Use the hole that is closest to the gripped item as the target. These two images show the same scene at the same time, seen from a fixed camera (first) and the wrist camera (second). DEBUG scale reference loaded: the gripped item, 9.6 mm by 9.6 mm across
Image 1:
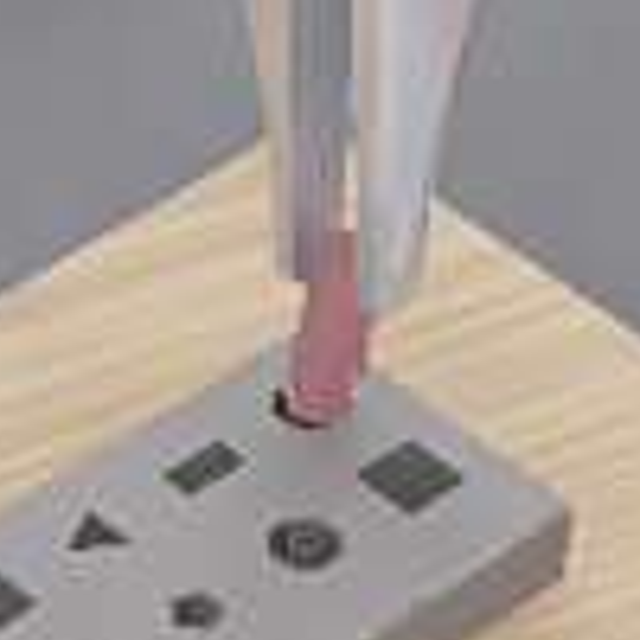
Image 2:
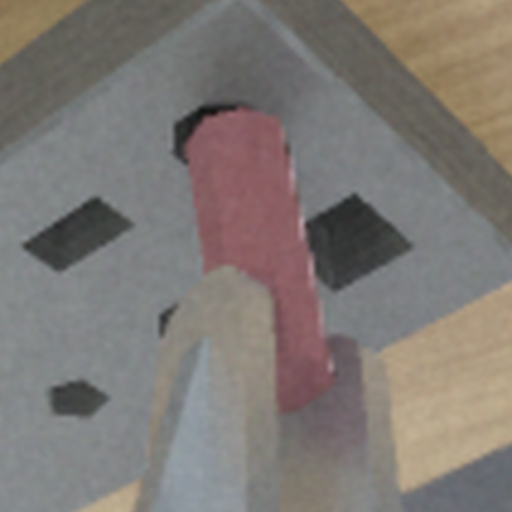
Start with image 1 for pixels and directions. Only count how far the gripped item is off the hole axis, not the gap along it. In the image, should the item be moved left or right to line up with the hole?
Left

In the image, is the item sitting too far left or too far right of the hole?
Right

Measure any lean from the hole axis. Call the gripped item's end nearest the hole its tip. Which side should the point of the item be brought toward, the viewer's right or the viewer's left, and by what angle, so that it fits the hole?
The viewer's right, 6°

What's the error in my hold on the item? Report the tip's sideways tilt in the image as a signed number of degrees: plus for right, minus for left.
-6°

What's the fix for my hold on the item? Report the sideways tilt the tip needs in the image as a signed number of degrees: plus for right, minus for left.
6°

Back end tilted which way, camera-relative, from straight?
Toward the camera.

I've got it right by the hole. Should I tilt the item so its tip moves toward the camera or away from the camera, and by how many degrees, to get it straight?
Tip toward the camera, 3°

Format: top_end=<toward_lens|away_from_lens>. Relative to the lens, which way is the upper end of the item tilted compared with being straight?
top_end=toward_lens
